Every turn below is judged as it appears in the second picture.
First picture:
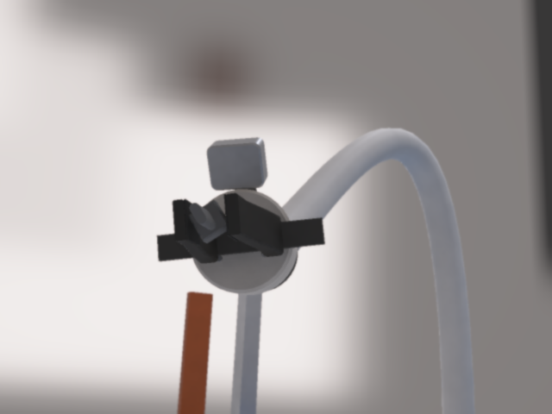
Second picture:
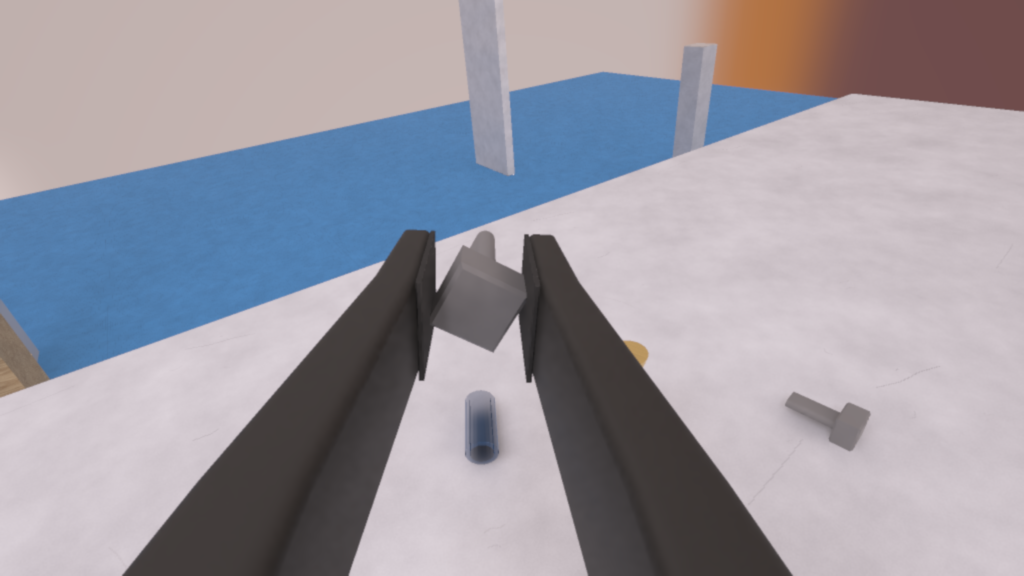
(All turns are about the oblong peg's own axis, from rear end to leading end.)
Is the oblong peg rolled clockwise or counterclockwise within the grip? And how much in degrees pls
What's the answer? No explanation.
26° clockwise
